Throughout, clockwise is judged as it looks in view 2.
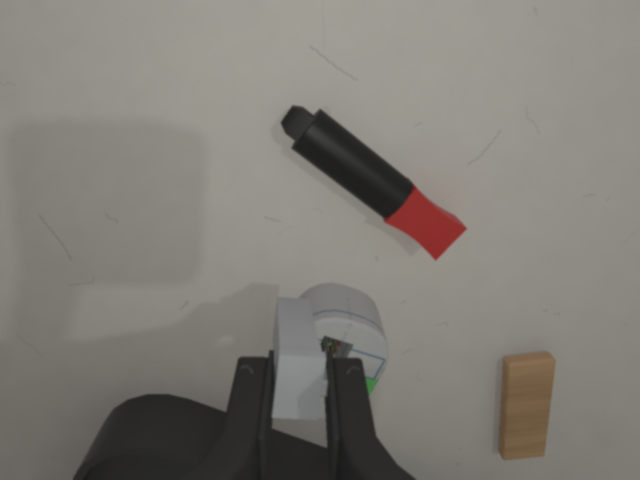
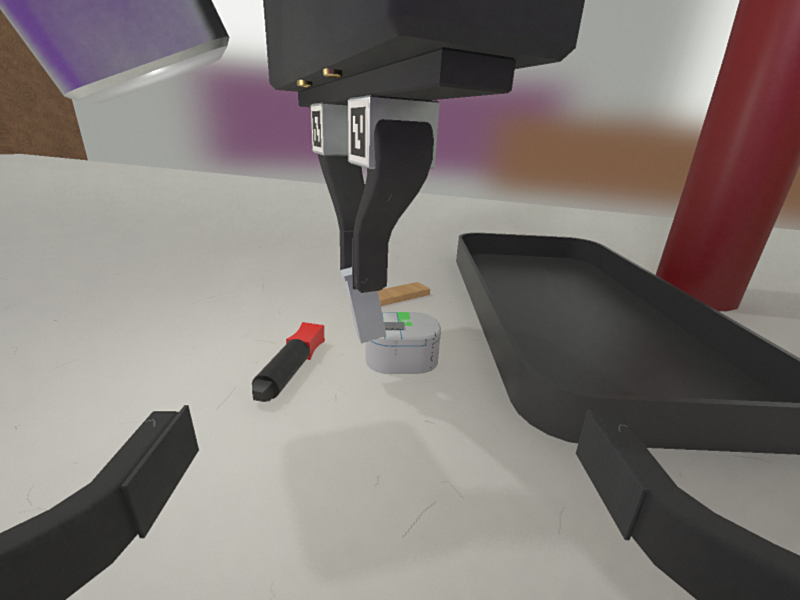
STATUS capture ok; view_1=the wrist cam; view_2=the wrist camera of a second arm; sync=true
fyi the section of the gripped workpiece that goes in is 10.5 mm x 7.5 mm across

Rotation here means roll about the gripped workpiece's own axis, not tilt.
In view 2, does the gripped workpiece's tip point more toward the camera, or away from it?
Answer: away

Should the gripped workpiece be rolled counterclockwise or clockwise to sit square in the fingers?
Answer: counterclockwise
